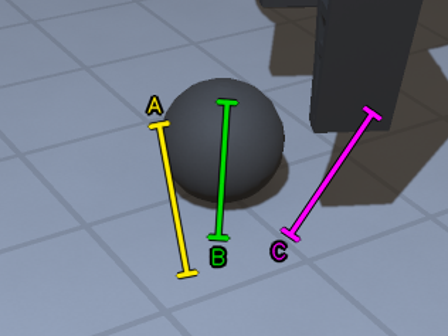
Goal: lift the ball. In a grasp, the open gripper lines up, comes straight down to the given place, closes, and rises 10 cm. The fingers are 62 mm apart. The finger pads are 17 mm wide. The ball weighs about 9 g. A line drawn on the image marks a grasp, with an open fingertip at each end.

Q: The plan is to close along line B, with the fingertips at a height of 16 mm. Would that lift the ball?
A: Yes
